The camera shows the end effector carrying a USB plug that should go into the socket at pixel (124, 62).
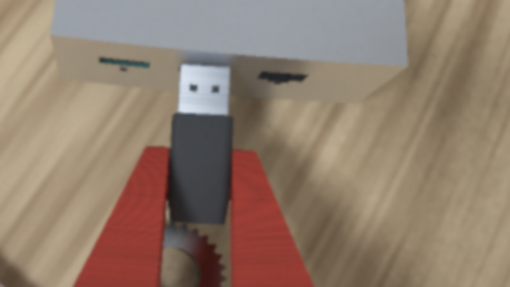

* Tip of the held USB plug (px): (205, 66)
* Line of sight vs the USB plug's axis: 83 deg
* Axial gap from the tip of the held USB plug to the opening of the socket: 1 mm
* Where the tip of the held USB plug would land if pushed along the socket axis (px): (205, 64)
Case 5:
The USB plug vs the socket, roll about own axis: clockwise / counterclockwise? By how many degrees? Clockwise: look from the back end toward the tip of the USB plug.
7 deg counterclockwise
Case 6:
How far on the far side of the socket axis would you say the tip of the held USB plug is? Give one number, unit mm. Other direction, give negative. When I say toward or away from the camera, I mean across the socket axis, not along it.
-4
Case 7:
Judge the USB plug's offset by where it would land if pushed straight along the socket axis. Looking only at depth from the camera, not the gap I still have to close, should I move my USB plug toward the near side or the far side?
Toward the far side.
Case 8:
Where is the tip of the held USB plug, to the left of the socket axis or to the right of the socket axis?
Right
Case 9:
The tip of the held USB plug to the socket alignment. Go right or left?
Left
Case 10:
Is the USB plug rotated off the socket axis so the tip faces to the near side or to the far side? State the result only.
Near side
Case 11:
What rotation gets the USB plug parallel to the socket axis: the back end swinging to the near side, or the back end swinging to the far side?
Near side
